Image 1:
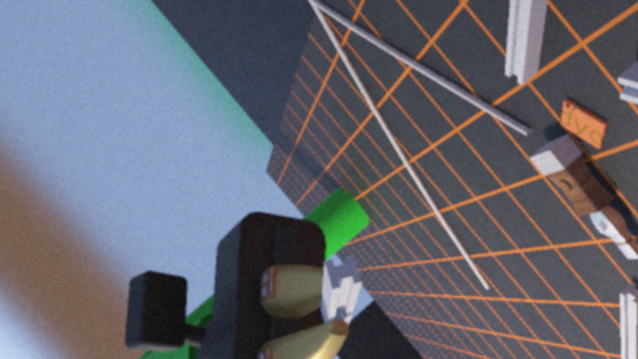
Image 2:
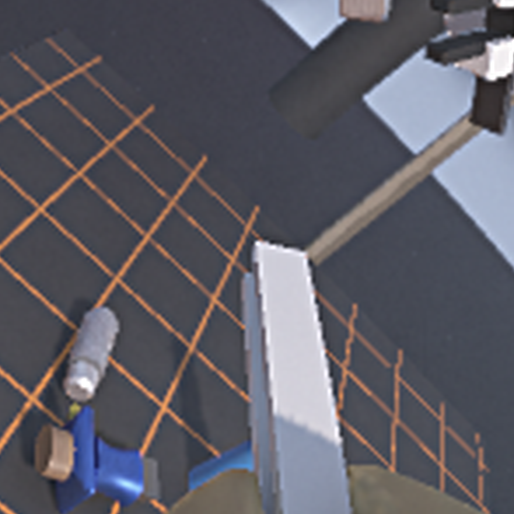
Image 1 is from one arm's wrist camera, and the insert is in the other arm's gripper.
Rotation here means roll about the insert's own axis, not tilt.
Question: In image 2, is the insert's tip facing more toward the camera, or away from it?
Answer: away
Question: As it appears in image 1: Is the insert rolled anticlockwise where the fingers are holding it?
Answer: yes
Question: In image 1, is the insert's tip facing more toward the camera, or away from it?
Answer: toward
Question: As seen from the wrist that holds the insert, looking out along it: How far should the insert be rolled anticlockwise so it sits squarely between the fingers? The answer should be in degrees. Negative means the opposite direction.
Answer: 16
